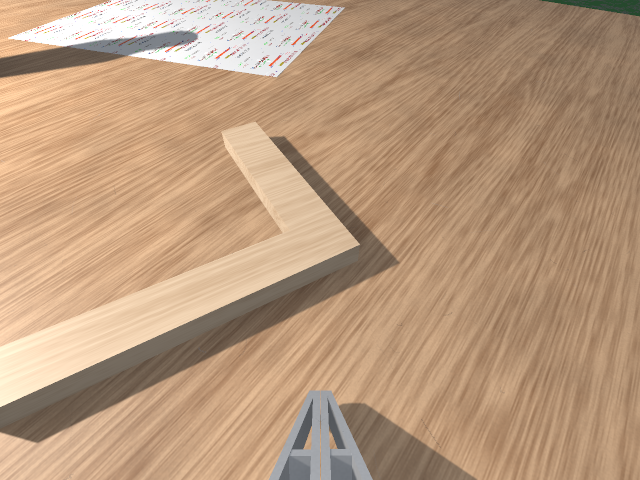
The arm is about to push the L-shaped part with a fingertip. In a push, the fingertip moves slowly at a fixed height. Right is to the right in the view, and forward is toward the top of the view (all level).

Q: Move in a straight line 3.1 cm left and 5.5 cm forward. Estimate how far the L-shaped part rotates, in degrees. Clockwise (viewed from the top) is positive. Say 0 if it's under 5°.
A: 0

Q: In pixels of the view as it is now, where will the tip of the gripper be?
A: [248, 264]

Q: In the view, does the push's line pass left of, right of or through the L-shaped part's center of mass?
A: Through it
